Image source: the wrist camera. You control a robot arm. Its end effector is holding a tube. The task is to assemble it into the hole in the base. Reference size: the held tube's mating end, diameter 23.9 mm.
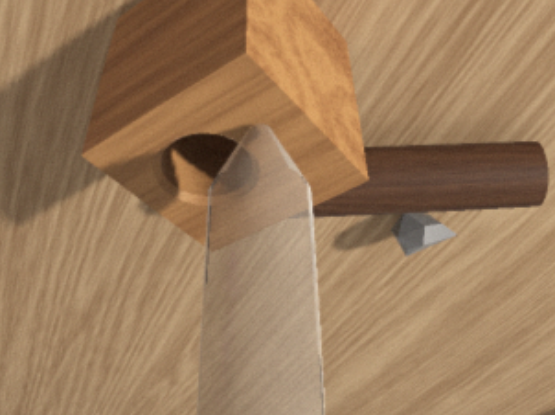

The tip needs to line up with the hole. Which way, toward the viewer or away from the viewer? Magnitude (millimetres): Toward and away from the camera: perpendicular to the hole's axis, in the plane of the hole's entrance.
Away, 17.6 mm

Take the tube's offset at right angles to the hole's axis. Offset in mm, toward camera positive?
17.6 mm
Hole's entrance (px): [206, 171]
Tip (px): [259, 132]
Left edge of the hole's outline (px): [159, 169]
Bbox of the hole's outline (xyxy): [160, 138, 252, 201]
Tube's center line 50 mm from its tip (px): [260, 303]
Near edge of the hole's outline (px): [206, 138]
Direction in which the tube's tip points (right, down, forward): [-0.01, -0.72, 0.69]
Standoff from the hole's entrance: 1.9 mm
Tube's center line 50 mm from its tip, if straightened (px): [260, 303]
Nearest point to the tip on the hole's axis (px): [205, 176]
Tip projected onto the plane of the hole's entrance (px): [259, 127]
